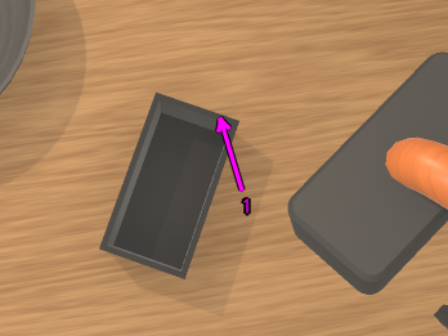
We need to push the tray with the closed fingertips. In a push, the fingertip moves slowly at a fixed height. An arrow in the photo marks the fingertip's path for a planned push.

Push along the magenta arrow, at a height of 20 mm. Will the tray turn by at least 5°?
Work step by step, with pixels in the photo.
The push goes from (241, 189) to (220, 119).
In the photo, it goes mostly up.
The center of mass is at (170, 188).
The push's line passes right of the center of mass.
Pushing up, right of the center of mass, turns it counterclockwise.
Answer: Yes.
